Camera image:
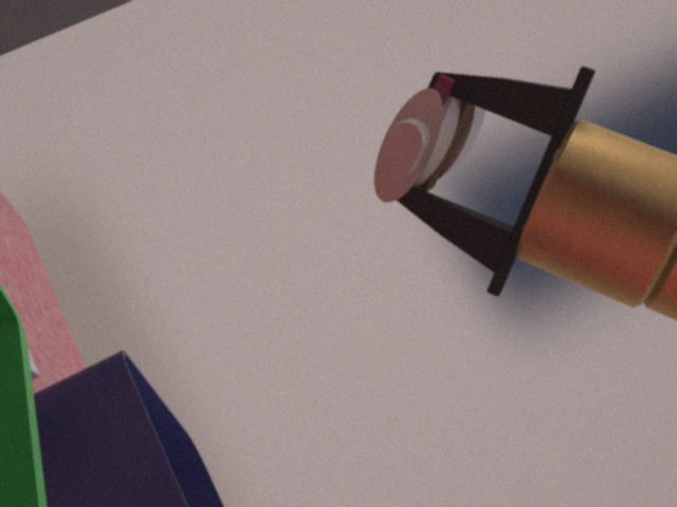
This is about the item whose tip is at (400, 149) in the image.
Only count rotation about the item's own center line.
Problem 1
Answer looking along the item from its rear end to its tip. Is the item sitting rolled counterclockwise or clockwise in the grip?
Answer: Counterclockwise
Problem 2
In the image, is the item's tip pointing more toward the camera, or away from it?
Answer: Toward
